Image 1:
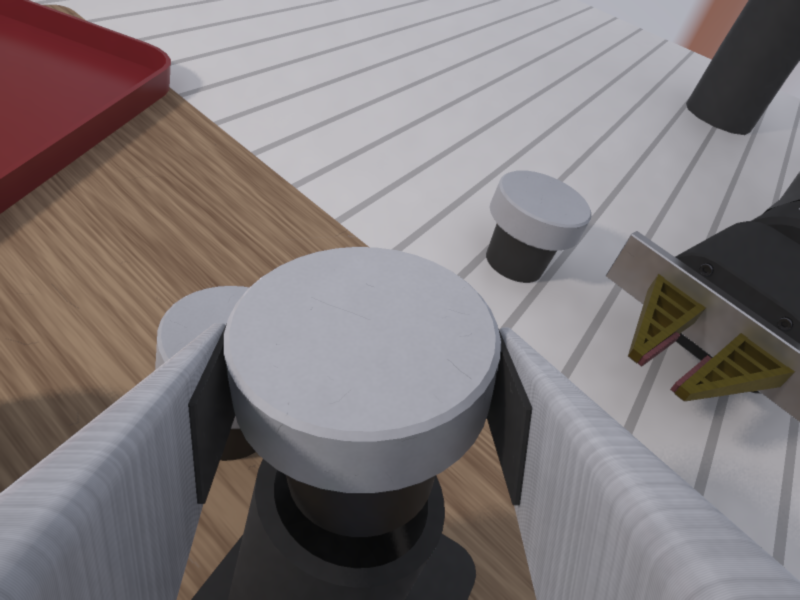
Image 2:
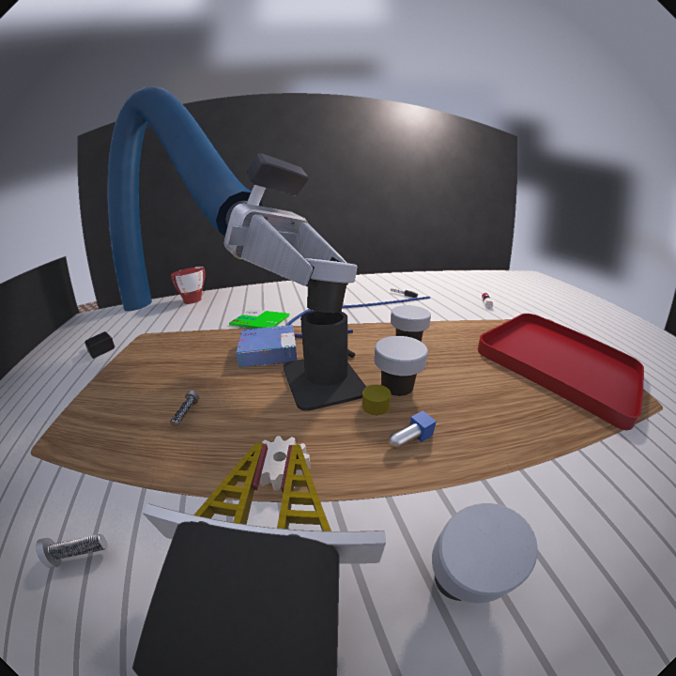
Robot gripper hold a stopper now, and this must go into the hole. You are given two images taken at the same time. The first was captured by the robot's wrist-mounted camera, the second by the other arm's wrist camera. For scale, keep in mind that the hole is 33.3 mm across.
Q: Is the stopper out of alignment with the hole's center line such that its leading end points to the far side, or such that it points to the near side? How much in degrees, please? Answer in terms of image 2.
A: Near side, 9°

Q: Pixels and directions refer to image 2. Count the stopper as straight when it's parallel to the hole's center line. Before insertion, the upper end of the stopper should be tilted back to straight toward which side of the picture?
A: Left

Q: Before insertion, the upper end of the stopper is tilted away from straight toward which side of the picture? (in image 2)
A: Right
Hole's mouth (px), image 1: [352, 492]
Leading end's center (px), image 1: [361, 469]
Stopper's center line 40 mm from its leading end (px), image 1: [363, 327]
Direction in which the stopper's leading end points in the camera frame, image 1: [-0.05, 0.76, 0.65]
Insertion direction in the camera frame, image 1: [-0.26, 0.74, 0.62]
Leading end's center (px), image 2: [324, 308]
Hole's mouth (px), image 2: [324, 317]
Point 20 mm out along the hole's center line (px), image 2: [323, 295]
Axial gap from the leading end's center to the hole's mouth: 7.9 mm
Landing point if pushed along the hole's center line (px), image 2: [324, 317]
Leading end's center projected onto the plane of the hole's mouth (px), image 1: [352, 491]

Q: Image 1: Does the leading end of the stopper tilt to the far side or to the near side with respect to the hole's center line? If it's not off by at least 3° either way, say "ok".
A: Far side

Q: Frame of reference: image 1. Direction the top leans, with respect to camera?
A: Toward the camera.
